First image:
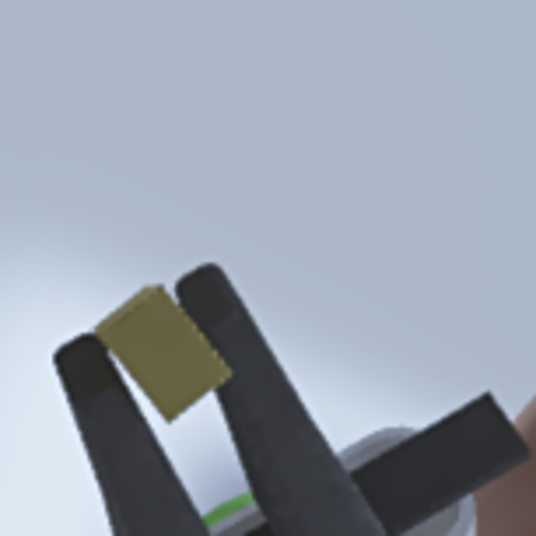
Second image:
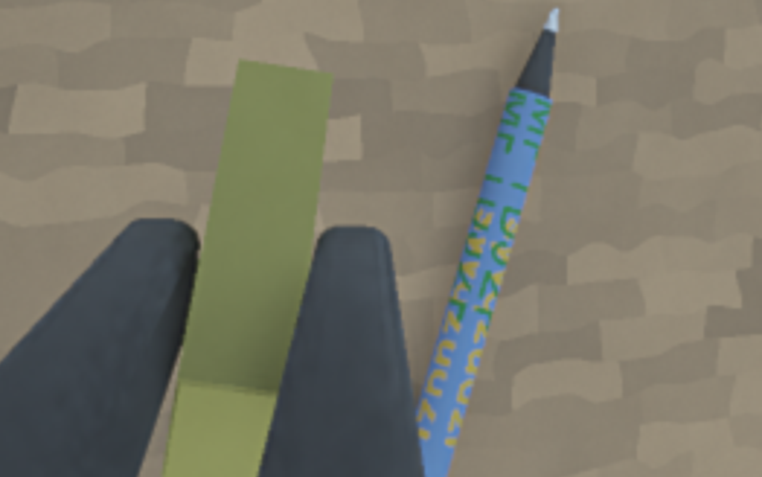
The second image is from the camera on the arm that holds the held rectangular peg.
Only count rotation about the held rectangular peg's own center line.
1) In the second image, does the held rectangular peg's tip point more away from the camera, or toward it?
Away
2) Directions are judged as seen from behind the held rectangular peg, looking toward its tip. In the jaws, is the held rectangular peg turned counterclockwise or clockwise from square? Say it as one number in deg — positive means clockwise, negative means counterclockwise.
9
